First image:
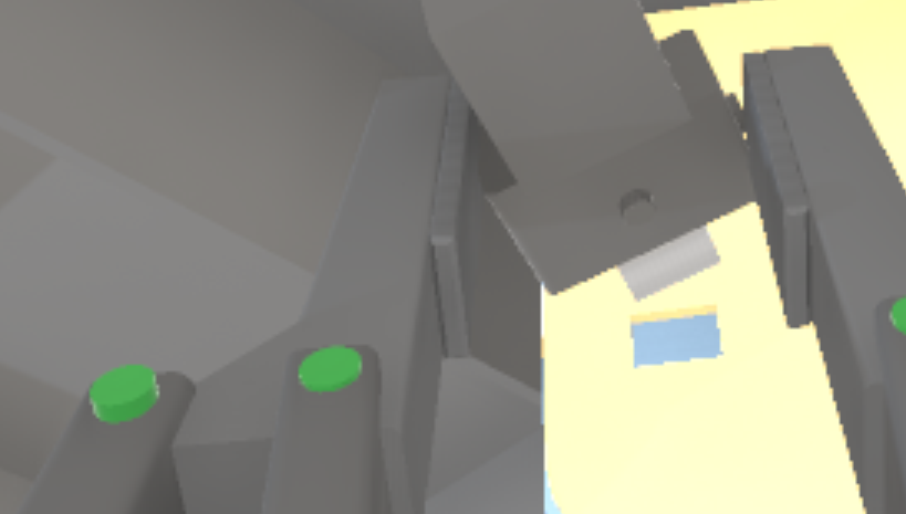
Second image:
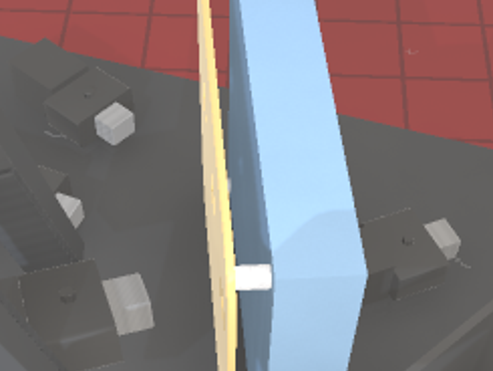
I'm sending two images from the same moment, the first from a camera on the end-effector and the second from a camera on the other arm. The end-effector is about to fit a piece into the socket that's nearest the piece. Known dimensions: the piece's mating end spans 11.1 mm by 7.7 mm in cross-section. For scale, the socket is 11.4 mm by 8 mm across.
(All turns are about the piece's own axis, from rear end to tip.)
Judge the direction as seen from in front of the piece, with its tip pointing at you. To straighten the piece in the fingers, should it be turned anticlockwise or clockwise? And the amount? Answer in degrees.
anticlockwise, 12°
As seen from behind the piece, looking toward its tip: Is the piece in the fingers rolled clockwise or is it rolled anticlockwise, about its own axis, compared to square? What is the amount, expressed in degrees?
anticlockwise, 12°
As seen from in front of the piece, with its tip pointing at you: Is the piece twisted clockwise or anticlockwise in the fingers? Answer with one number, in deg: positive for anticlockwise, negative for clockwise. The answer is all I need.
-12
